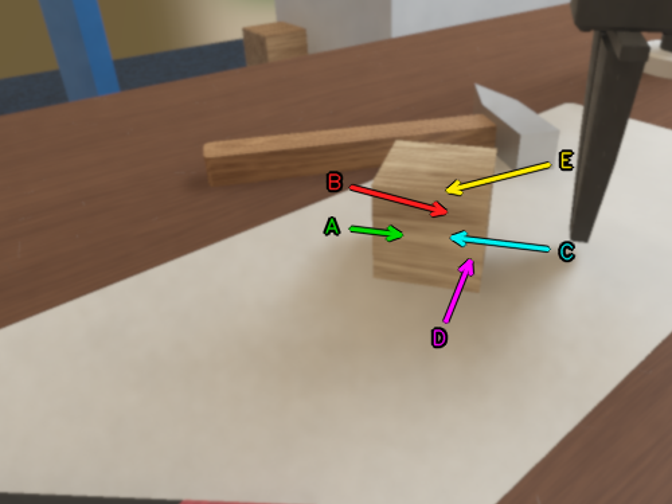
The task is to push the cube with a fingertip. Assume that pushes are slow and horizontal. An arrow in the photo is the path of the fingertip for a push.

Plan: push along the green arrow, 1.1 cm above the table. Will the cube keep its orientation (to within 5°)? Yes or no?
Yes
